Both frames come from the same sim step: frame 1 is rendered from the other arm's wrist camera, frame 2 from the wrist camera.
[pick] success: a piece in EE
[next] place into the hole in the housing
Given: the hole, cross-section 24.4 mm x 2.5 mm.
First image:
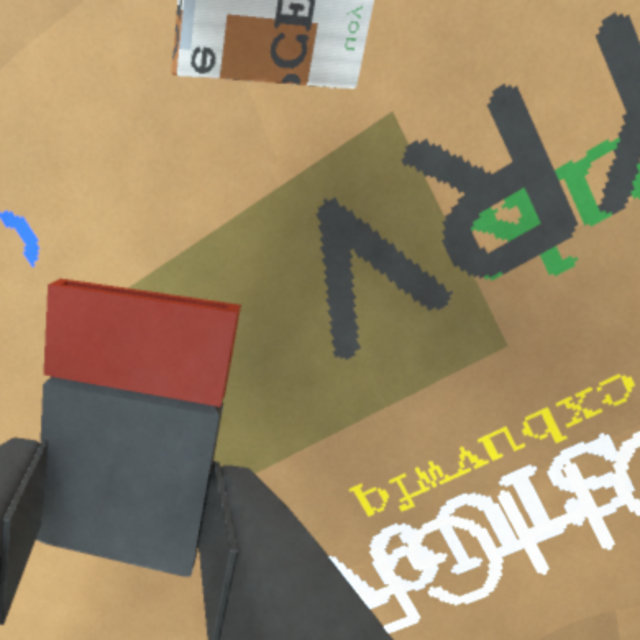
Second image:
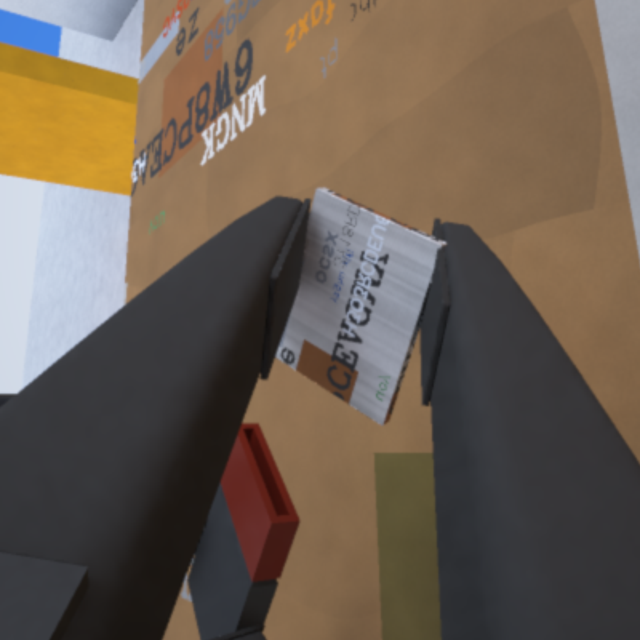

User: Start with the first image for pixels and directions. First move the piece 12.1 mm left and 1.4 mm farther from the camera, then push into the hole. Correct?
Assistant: Not yet. Roll the piece 30.6° clockwise, as seen from its rear end. Then make that move, and slide it straight in.
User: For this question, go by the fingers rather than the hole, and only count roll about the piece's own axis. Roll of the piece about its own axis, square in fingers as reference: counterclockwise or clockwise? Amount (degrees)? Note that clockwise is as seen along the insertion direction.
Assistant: Clockwise, 30.9°
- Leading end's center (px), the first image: (265, 82)
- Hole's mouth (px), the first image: (143, 294)
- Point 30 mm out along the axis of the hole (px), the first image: (170, 52)
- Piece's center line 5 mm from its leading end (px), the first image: (272, 34)
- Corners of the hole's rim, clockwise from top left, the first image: (61, 284), (67, 281), (228, 305), (226, 308)
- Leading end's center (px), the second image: (328, 387)
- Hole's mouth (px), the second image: (264, 468)
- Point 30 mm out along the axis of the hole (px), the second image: (306, 337)
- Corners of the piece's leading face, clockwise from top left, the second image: (272, 356), (280, 353), (388, 422), (382, 426)
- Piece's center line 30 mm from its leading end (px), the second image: (375, 225)
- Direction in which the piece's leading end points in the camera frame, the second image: [-0.26, 0.92, 0.28]
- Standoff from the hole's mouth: 27.7 mm
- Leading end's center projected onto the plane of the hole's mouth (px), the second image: (285, 515)
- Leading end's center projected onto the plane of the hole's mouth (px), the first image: (228, 306)
